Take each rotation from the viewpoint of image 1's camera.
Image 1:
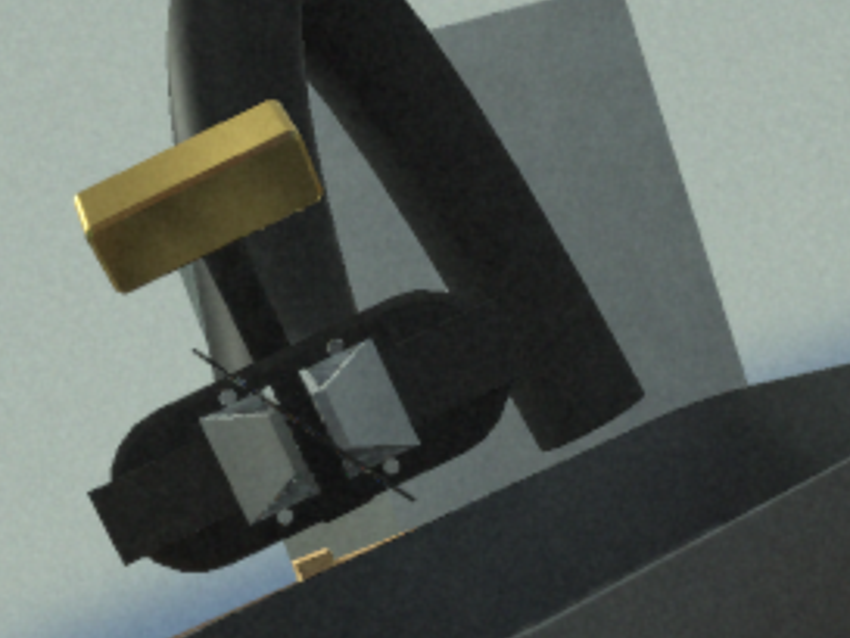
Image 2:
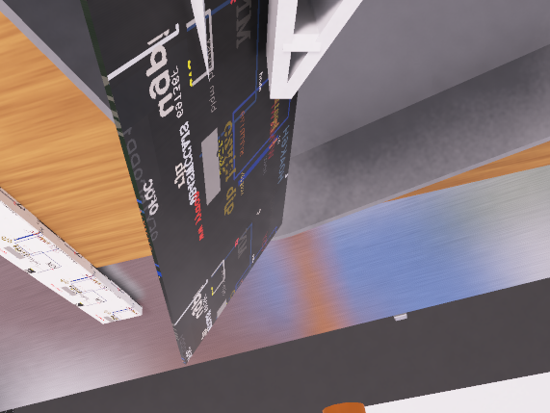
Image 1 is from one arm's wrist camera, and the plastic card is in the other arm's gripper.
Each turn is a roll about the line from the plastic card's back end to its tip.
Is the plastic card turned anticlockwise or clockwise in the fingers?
anticlockwise
